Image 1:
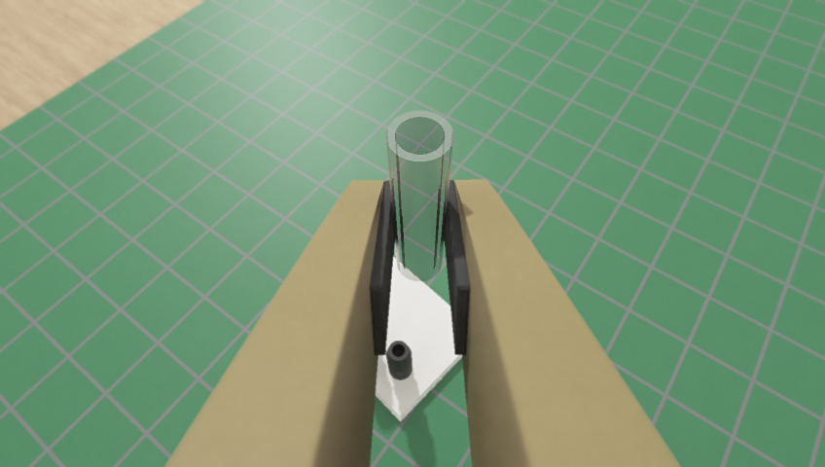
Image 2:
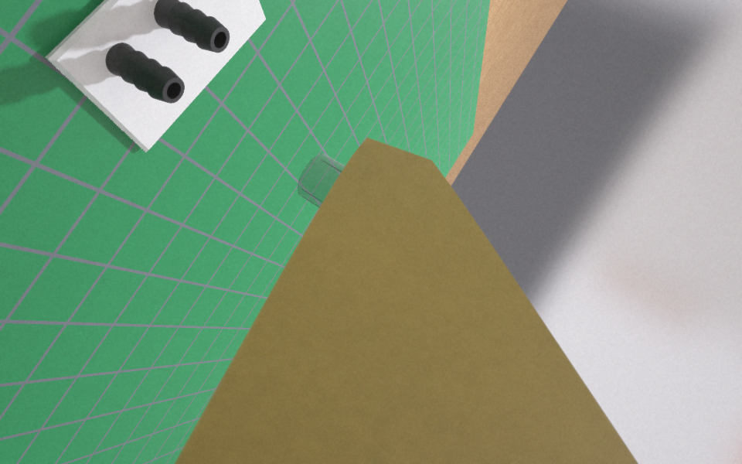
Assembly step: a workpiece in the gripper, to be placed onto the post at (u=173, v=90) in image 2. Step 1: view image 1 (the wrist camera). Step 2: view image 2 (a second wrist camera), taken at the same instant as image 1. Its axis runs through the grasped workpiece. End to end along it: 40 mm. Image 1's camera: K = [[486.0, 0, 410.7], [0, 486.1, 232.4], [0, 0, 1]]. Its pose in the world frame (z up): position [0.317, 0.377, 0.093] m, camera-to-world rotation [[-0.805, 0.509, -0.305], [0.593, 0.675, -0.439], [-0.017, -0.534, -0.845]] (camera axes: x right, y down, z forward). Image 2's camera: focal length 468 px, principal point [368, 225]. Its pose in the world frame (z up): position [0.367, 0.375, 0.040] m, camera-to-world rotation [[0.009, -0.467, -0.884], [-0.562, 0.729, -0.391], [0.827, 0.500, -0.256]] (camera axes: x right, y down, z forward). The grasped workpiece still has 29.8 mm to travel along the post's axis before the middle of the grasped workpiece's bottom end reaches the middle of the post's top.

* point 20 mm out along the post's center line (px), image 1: [394, 320]
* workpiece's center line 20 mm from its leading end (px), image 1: [419, 210]
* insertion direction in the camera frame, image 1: [0.02, 0.53, 0.85]
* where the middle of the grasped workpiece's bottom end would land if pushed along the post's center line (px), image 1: [419, 315]
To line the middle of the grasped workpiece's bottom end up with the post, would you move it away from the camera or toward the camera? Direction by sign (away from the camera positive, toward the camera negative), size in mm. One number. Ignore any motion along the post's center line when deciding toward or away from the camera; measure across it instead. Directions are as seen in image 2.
-11
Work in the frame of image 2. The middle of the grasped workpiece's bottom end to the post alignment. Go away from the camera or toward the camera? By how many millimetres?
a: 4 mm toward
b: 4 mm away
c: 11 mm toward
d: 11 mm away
c
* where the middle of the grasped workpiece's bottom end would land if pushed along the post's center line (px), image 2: [205, 111]
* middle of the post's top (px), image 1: [398, 350]
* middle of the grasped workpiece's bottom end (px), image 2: [312, 174]
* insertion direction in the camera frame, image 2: [-0.83, -0.50, 0.26]
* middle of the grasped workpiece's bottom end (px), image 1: [419, 261]
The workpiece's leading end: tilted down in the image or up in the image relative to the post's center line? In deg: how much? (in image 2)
1° up
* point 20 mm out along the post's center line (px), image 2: [250, 136]
